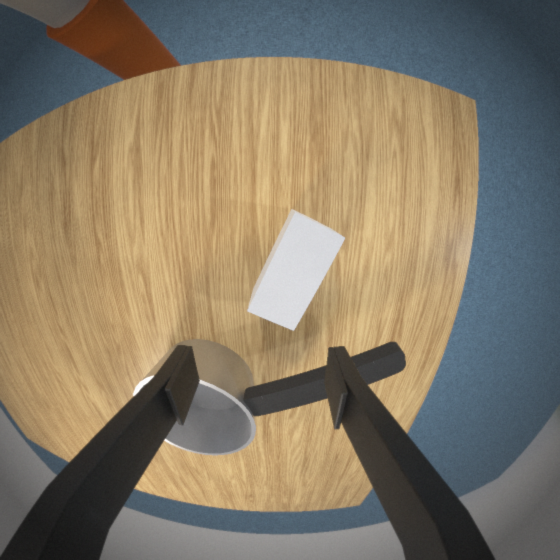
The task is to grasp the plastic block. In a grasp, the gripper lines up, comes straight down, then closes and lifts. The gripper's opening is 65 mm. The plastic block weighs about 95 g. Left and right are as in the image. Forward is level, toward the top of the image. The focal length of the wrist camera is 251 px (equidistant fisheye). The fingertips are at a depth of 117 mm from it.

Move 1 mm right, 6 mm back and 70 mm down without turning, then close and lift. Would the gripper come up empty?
Yes
